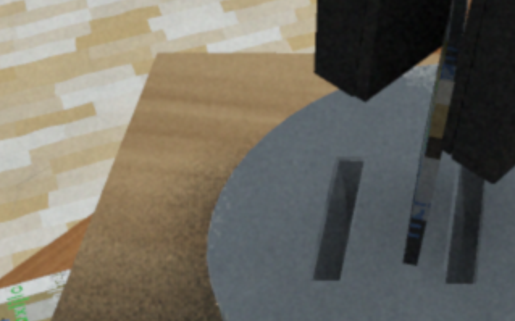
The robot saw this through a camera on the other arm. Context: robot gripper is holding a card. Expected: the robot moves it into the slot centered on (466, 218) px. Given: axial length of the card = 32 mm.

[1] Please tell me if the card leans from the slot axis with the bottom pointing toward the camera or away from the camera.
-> Away
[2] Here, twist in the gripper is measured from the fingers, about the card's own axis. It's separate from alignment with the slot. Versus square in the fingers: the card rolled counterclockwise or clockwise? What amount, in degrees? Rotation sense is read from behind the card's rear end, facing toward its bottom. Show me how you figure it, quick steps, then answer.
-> Across its bottom, its midline runs from (411, 206) to (425, 209)
Square in the fingers, that would run from (412, 204) to (424, 211)
So it's rolled about 30° counterclockwise
=> Counterclockwise, 30°
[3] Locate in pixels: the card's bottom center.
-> (418, 207)
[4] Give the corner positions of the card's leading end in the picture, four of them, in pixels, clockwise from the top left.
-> (420, 152), (433, 155), (416, 267), (402, 264)
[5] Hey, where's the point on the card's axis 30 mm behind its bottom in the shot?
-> (455, 34)
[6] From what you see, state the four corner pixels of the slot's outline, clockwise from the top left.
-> (460, 160), (486, 160), (473, 281), (444, 281)
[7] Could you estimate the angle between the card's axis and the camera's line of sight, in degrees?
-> 47°
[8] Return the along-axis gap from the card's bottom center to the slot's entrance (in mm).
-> 2.8 mm
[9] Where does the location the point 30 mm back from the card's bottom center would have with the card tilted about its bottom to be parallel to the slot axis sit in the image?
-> (398, 29)
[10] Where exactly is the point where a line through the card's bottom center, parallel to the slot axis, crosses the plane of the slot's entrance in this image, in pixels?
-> (420, 221)
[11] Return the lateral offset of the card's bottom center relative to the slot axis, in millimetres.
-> 6.9 mm
